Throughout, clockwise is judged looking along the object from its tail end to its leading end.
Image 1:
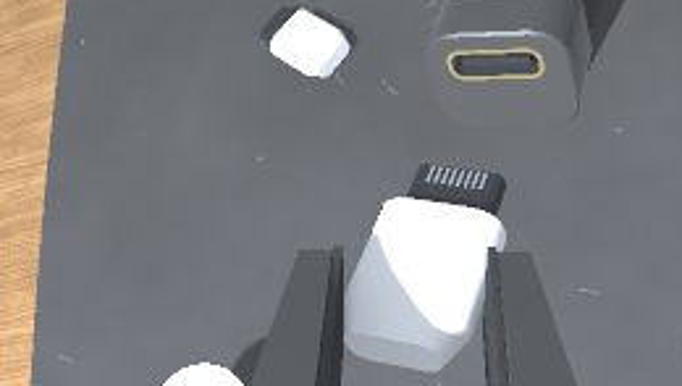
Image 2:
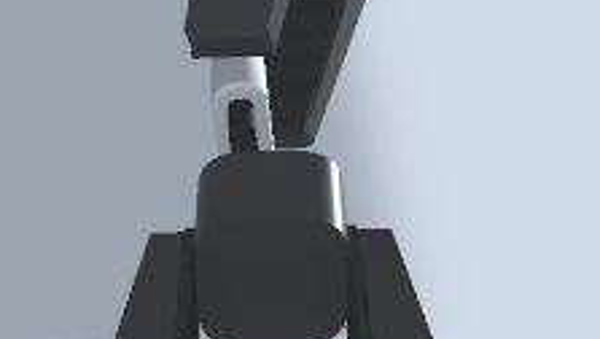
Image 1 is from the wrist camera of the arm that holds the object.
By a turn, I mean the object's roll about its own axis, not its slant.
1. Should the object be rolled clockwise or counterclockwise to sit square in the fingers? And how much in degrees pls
clockwise, 11 deg

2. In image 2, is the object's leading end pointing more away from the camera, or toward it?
toward
